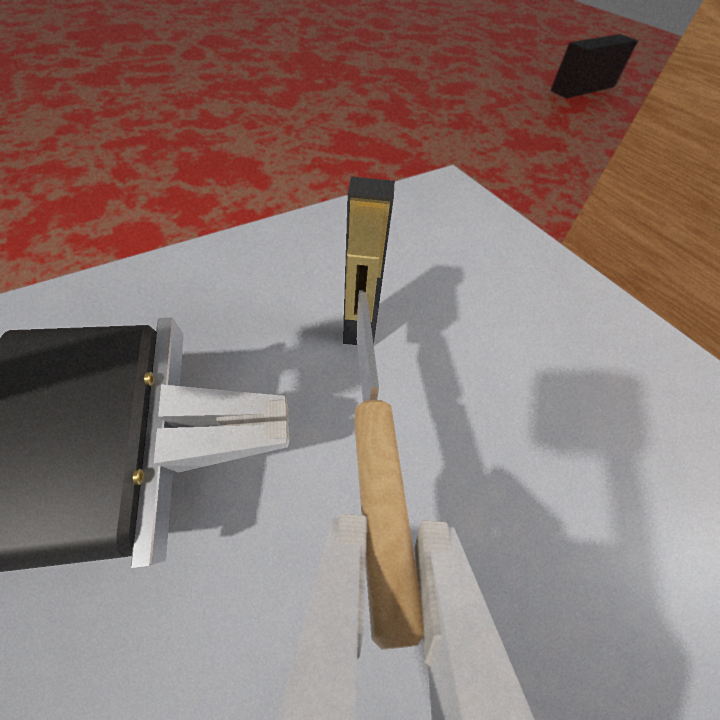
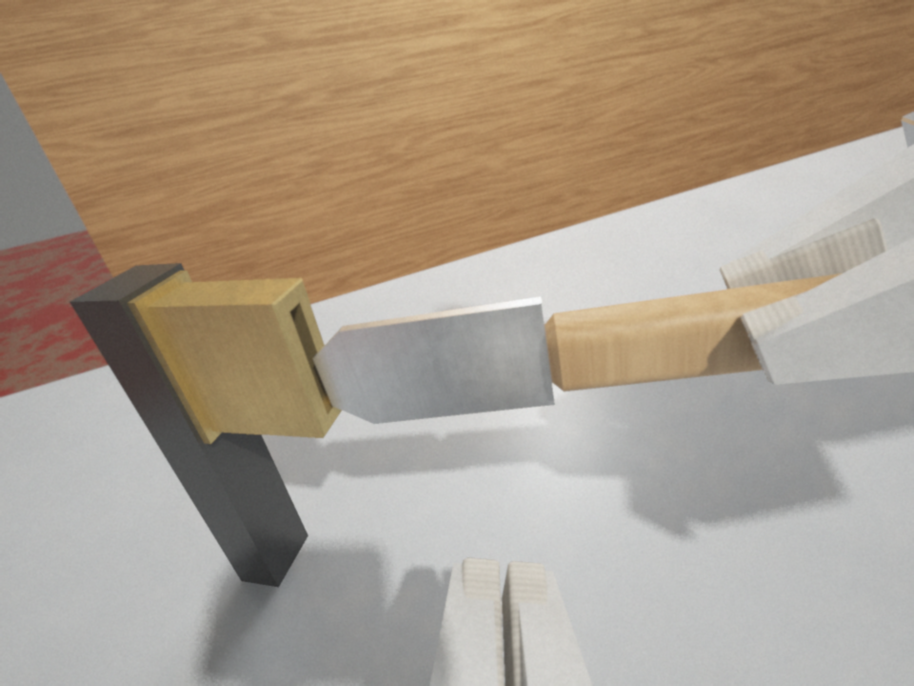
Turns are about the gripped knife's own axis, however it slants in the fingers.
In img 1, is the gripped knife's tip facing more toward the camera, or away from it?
Away
